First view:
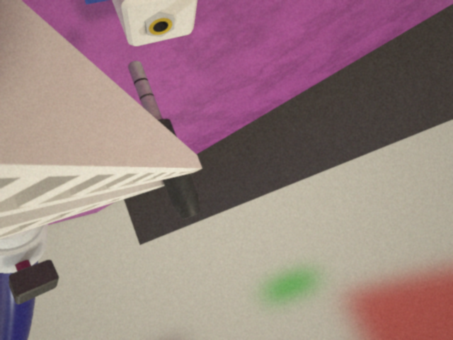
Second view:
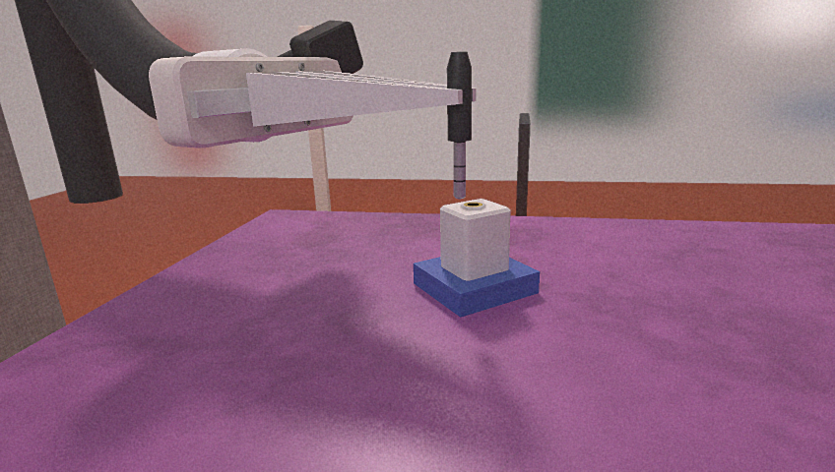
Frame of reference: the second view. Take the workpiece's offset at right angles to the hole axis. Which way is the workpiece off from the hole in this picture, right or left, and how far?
Left, 7.2 mm
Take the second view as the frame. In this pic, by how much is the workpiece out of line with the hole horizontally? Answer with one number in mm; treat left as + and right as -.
+7.2 mm
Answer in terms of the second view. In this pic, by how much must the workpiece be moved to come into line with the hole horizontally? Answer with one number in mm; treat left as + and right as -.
-7.2 mm
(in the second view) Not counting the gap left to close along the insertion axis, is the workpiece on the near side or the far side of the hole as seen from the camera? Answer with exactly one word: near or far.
near
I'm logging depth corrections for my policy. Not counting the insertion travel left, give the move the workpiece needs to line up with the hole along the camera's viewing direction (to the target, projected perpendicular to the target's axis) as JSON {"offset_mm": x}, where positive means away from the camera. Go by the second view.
{"offset_mm": 16.4}
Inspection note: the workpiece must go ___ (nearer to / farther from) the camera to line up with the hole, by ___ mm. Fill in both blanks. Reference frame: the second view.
Farther from, 16.4 mm
